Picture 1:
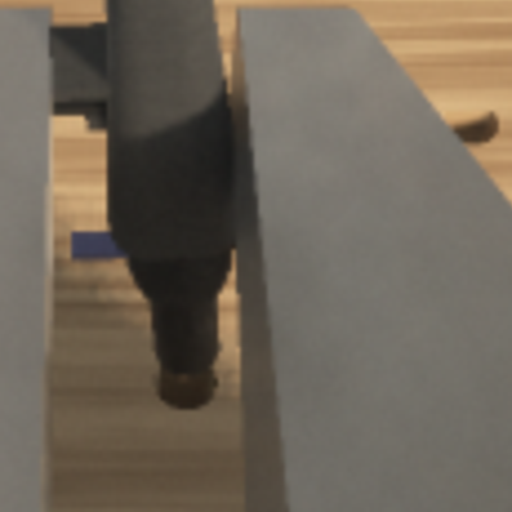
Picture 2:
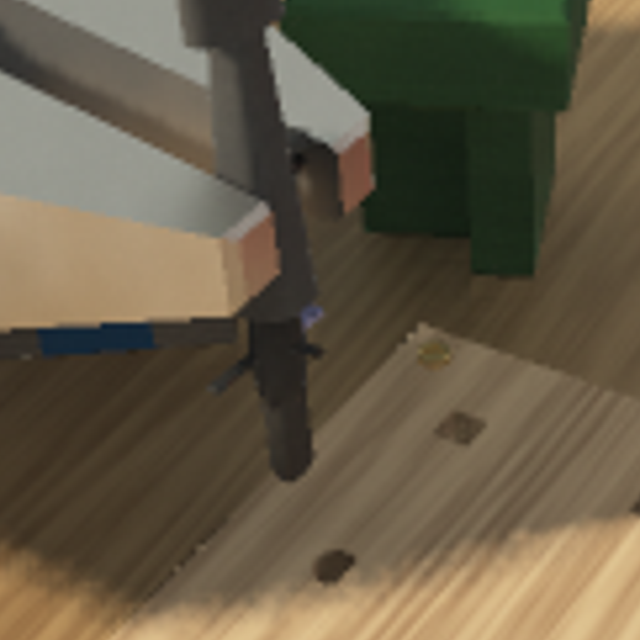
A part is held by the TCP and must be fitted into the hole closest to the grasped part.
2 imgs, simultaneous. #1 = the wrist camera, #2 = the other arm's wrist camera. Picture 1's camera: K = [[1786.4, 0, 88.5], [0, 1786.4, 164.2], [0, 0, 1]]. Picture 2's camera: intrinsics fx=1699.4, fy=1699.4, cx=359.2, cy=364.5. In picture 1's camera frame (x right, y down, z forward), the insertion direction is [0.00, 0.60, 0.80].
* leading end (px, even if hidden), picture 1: (187, 355)
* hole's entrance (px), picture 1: (185, 382)
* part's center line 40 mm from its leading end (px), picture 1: (161, 33)
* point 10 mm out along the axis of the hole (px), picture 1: (191, 316)
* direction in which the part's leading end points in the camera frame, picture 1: [0.08, 0.54, 0.84]
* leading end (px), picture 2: (294, 473)
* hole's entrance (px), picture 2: (335, 567)
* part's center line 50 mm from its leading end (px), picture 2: (236, 37)
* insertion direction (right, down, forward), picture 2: [0.07, 0.78, 0.63]
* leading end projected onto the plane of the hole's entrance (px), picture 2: (304, 550)
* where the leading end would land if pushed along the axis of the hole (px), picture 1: (181, 431)
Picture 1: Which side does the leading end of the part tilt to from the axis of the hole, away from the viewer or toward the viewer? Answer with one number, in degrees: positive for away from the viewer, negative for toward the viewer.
4.7
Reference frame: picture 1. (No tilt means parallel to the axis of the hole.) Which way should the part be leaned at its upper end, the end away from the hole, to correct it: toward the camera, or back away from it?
Back away from it
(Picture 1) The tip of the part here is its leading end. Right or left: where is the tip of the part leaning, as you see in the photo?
right
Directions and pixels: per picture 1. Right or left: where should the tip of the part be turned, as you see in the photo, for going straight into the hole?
left
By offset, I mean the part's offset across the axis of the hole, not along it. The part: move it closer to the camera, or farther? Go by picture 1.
Farther
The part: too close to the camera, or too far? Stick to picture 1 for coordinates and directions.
Too close
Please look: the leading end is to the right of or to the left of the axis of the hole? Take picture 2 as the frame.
left
